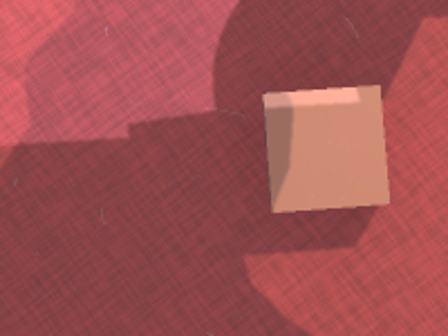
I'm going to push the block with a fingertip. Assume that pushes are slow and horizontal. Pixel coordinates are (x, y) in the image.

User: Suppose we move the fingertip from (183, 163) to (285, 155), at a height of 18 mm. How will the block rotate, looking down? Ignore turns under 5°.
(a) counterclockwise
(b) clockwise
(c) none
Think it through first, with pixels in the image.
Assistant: In the image, it goes mostly right.
The center of mass is at (323, 151).
The push's line passes through the center of mass.
Pushing right, through the center of mass, slides it with almost no turn.
Answer: c
